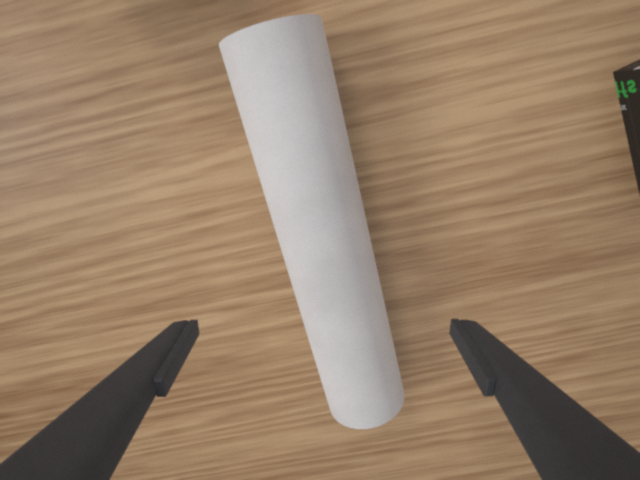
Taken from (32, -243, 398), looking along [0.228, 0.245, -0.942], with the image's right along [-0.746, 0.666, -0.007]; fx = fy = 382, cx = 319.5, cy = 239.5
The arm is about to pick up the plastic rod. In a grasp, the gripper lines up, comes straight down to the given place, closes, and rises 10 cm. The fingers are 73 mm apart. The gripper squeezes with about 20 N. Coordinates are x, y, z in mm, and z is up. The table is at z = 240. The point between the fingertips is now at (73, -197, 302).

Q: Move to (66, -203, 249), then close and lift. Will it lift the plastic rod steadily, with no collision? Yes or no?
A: Yes
